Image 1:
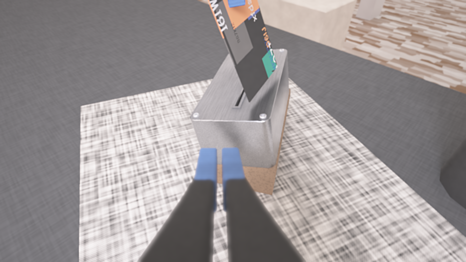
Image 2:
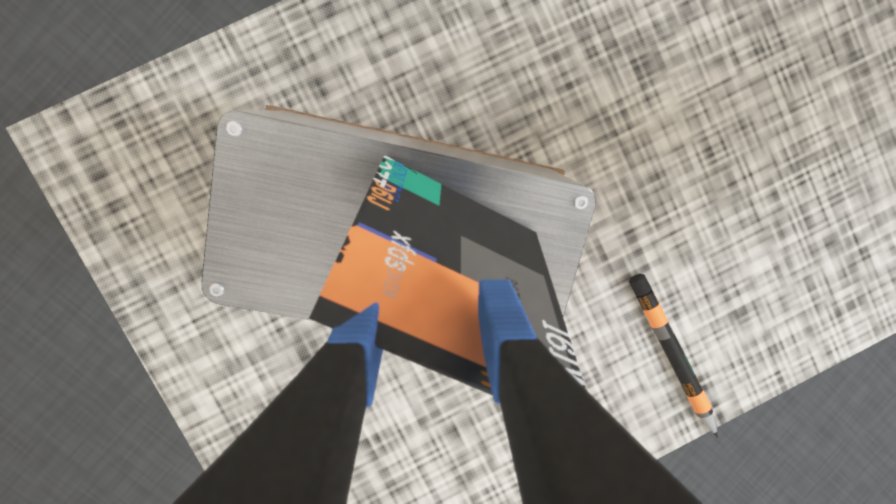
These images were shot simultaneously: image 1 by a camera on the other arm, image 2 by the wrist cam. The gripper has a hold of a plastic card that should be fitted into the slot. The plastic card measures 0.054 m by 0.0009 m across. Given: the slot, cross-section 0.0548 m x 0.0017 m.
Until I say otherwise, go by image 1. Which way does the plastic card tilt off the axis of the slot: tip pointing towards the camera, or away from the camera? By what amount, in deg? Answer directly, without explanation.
4° towards

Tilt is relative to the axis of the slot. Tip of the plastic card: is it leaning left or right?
Right.

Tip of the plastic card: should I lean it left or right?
Left.

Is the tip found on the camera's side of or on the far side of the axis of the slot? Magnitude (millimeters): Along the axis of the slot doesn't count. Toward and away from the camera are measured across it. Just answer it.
5.3 mm to the camera's side

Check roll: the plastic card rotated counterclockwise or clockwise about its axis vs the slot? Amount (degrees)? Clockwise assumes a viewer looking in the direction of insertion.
16° clockwise

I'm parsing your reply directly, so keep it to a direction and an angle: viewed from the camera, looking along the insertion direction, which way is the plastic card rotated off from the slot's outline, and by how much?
clockwise 16°

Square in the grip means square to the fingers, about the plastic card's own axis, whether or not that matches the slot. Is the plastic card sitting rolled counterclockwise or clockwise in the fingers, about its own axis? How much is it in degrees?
27° clockwise

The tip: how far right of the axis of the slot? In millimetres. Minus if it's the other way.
16.6

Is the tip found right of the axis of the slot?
yes

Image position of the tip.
[264, 83]

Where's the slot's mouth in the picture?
[244, 87]

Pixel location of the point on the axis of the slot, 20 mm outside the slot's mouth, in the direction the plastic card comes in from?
[240, 65]

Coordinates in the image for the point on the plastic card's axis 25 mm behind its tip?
[254, 55]

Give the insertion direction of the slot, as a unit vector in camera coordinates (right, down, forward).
[0.18, 0.76, 0.62]

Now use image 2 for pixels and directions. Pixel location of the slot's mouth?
[448, 245]

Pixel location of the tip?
[462, 196]

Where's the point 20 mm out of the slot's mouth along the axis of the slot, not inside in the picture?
[450, 262]

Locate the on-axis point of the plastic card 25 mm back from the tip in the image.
[462, 228]

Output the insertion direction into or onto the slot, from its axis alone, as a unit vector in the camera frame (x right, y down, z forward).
[-0.05, -0.26, 0.96]

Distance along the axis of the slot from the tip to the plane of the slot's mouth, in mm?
3.6 mm

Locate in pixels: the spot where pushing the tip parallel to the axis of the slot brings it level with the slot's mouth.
[461, 194]

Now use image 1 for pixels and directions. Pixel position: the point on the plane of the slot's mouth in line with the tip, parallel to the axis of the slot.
[264, 87]

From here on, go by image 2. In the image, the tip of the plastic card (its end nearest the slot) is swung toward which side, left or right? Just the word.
right

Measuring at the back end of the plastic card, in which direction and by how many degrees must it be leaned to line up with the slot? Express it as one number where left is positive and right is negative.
-3°
